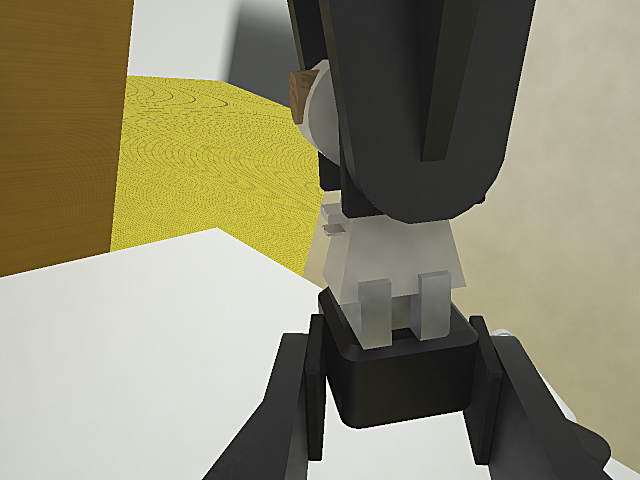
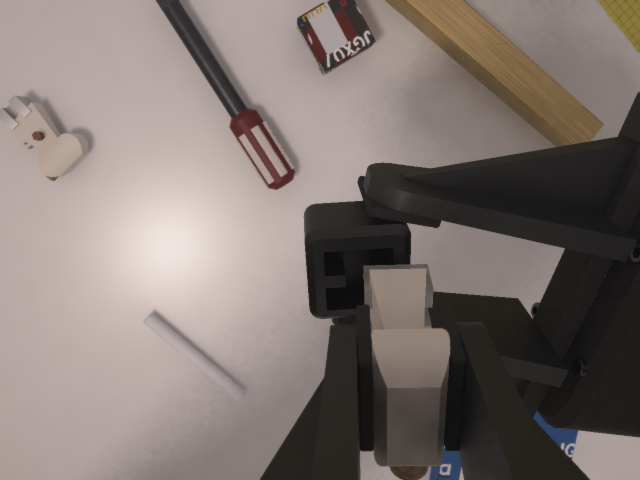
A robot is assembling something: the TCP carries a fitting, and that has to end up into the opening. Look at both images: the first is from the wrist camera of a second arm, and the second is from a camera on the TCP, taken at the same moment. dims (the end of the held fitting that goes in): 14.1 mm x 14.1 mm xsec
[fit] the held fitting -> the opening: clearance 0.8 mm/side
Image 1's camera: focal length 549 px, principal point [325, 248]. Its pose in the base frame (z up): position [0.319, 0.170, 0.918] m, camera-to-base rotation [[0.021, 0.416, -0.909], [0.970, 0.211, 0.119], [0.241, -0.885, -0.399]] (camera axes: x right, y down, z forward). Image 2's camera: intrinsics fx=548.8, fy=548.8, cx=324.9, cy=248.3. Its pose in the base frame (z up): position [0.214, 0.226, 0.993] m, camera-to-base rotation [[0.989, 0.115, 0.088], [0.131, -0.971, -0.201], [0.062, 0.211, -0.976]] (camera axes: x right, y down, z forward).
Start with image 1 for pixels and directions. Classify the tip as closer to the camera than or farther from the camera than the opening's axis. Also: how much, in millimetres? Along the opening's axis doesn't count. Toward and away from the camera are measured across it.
8.2 mm closer
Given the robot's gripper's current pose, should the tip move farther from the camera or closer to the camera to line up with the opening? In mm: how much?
8.2 mm farther
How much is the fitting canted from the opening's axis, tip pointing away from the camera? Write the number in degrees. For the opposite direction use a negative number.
-5
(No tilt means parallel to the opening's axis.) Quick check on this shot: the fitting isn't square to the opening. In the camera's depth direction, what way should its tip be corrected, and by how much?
Away from the camera, 5°
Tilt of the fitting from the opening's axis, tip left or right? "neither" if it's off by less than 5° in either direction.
neither
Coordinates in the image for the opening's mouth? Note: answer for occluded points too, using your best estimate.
[389, 306]
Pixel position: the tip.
[391, 322]
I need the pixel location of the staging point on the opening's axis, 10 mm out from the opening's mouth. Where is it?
[390, 256]
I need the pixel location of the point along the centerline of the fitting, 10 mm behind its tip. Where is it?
[391, 267]
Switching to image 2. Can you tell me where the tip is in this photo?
[394, 290]
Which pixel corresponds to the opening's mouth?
[359, 280]
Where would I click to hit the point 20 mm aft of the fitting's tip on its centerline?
[401, 345]
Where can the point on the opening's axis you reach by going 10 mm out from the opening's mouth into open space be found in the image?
[364, 304]
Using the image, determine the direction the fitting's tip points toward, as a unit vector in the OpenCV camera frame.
[0.04, -0.47, 0.88]
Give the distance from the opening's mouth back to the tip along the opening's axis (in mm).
1.9
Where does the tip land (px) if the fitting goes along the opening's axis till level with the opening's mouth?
[393, 285]
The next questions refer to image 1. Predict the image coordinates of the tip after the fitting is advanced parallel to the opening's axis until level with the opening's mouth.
[391, 332]
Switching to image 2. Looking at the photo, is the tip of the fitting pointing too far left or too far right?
It's pointing too far right.
